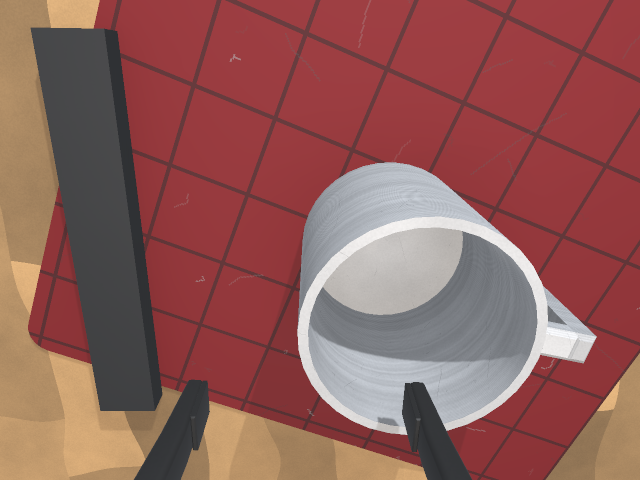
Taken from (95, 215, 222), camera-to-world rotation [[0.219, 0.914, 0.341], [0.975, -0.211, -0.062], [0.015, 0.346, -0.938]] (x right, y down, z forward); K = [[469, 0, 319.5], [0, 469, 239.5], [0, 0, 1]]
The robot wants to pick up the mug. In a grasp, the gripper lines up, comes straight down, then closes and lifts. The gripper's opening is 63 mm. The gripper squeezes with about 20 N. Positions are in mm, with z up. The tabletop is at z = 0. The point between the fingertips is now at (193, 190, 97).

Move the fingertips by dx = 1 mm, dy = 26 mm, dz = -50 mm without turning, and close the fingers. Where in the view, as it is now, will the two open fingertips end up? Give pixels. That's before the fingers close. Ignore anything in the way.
(292, 307) and (441, 309)

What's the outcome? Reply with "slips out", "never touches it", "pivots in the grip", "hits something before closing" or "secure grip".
secure grip

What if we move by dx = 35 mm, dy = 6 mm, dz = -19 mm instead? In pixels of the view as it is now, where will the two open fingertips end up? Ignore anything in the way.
(260, 435) and (423, 436)

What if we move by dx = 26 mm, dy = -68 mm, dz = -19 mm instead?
(71, 450) and (233, 452)
